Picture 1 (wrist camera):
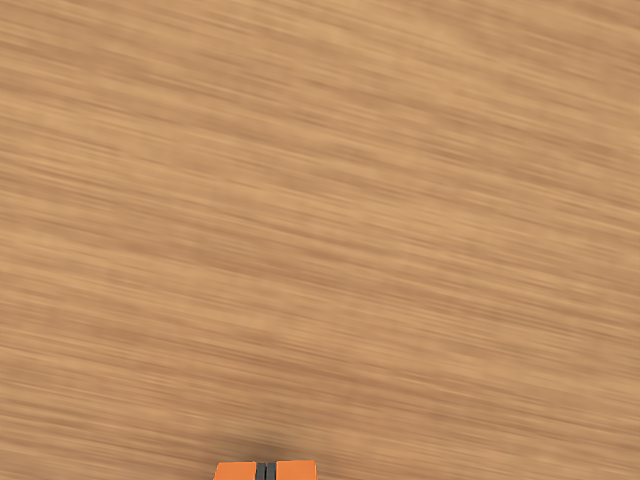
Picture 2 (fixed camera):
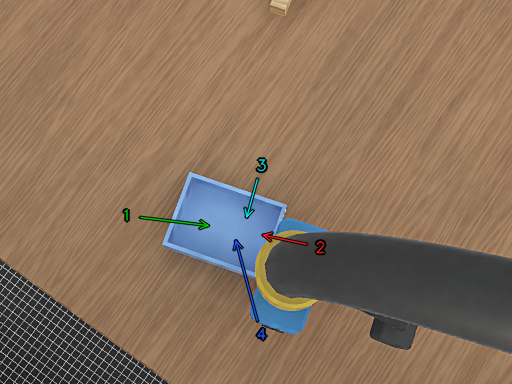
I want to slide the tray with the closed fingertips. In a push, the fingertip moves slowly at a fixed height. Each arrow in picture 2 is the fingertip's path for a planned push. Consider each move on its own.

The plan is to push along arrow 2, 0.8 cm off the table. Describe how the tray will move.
It slides along with almost no turn.

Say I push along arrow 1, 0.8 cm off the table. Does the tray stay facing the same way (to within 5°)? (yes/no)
yes
